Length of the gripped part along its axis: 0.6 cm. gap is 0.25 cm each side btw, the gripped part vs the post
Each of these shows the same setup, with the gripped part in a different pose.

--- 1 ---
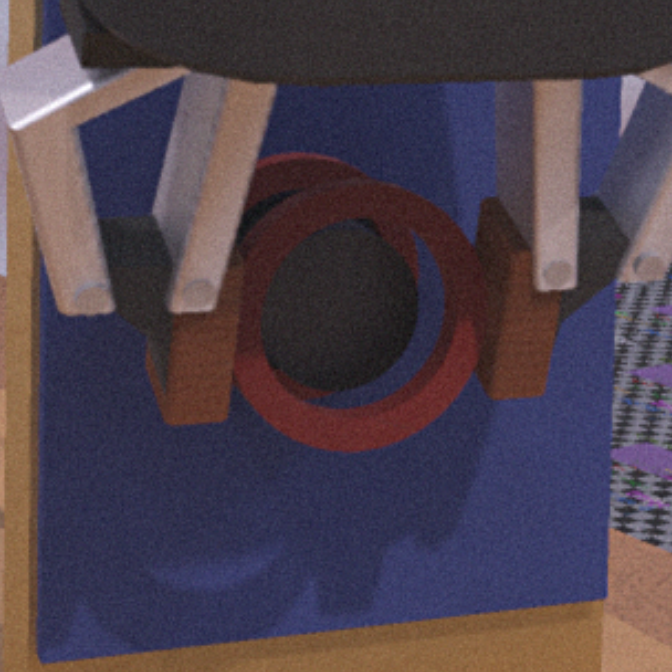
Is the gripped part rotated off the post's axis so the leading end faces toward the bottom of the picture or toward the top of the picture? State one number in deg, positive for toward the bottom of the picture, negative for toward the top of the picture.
0
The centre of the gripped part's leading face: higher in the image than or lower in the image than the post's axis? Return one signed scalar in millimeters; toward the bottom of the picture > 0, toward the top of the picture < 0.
-1.9
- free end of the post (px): (340, 310)
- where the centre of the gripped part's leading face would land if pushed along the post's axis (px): (335, 299)

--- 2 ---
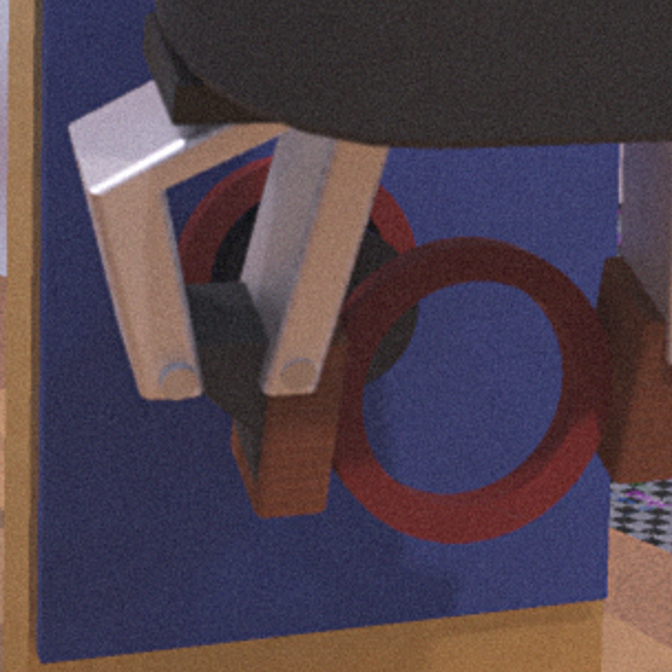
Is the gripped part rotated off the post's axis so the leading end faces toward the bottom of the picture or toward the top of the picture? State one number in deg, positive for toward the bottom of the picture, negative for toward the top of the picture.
0
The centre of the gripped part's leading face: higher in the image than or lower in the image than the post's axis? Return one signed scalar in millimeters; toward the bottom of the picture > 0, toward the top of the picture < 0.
-0.8
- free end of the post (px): (340, 310)
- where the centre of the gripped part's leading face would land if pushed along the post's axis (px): (354, 304)

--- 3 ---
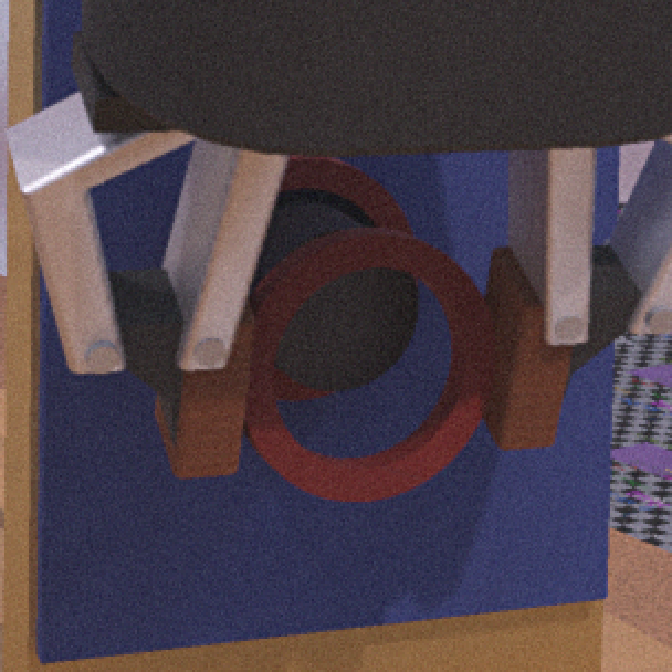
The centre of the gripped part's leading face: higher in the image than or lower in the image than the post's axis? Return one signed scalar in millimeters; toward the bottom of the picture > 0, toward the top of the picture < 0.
5.3
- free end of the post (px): (340, 310)
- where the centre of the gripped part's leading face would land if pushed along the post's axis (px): (339, 343)

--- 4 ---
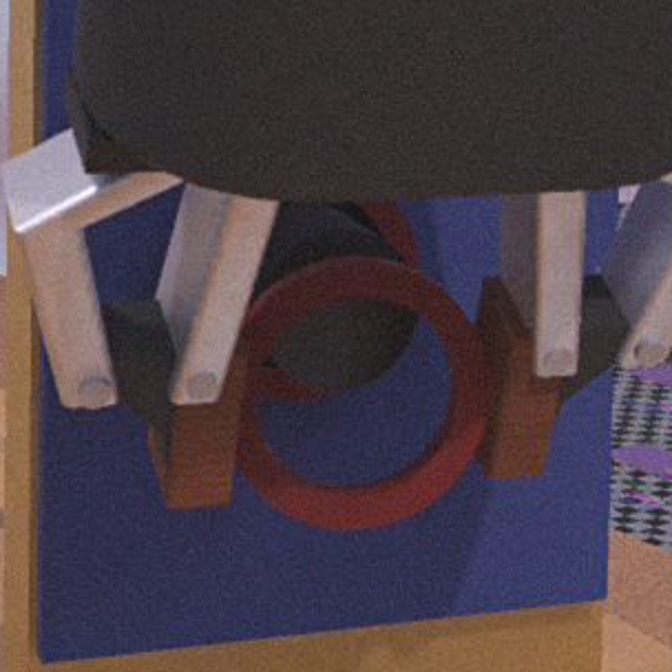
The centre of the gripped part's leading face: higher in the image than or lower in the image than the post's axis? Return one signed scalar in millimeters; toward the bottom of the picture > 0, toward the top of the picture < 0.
9.9
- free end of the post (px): (340, 310)
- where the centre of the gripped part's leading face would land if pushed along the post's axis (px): (336, 373)

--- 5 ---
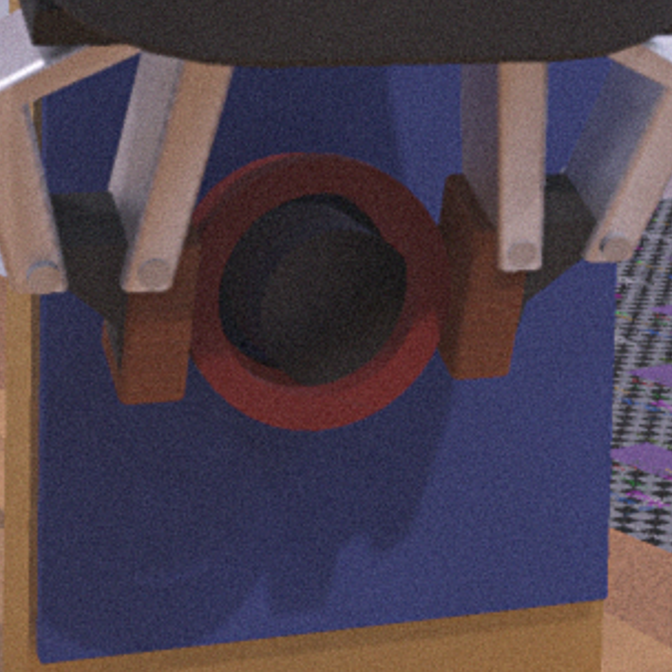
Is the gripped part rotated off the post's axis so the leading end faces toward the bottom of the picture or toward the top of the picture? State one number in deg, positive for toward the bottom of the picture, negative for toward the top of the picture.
0
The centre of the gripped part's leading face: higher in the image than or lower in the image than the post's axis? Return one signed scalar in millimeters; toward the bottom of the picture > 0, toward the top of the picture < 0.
-6.7
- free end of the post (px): (340, 310)
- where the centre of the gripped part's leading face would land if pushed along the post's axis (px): (291, 272)

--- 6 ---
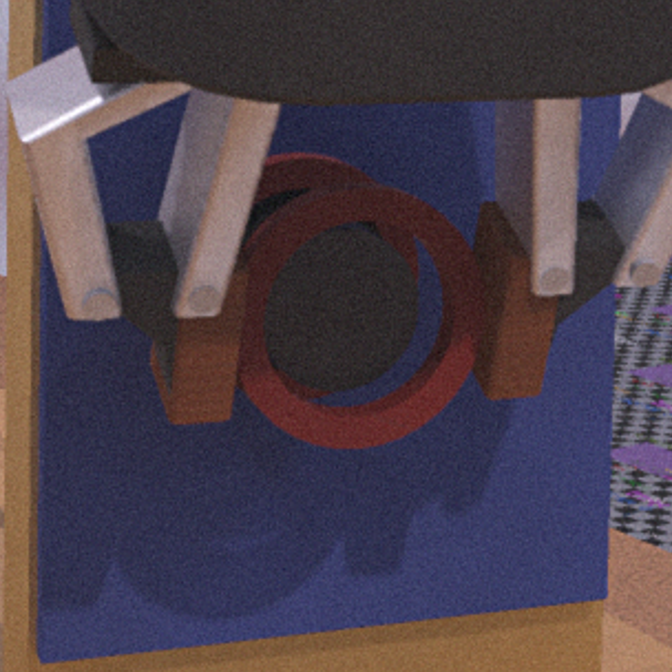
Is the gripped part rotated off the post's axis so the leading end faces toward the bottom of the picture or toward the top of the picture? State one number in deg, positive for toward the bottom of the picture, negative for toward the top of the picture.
0
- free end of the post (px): (340, 310)
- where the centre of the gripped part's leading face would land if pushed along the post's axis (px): (349, 310)
